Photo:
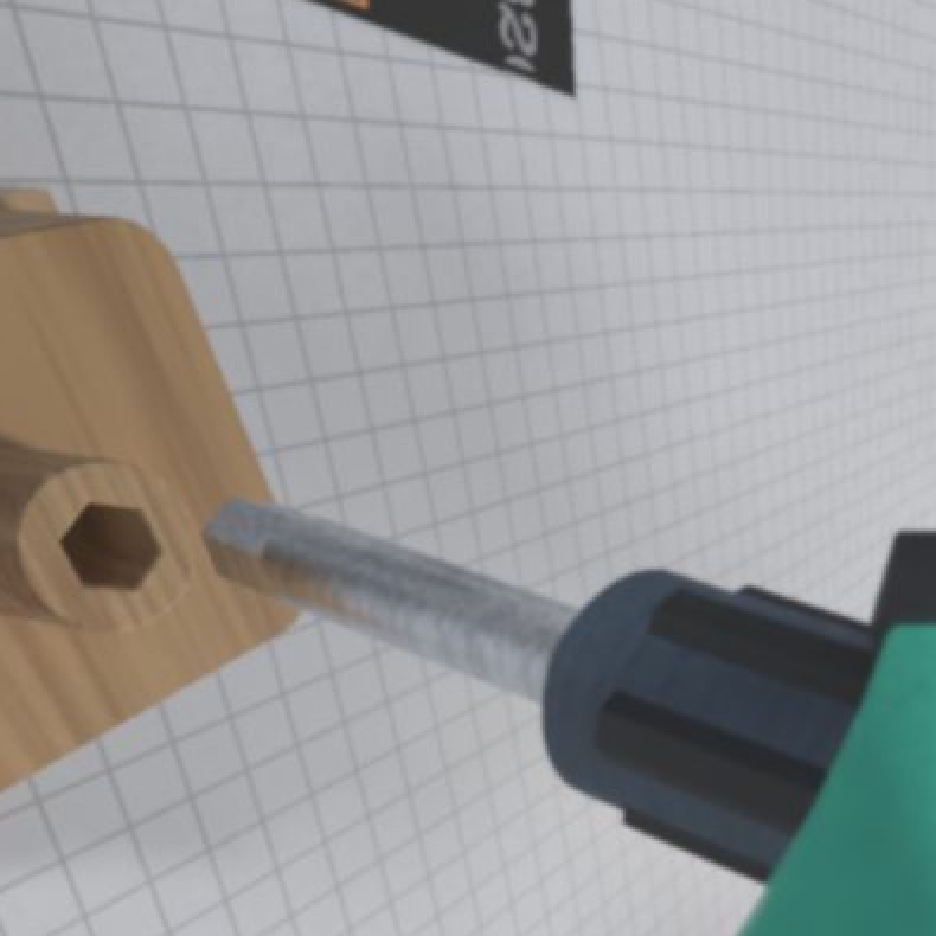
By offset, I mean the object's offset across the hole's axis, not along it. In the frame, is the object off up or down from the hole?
up

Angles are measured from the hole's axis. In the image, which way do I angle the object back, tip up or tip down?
Tip down

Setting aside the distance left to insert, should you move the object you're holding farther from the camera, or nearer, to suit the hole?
Farther

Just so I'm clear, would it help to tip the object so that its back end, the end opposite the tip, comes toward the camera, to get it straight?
No
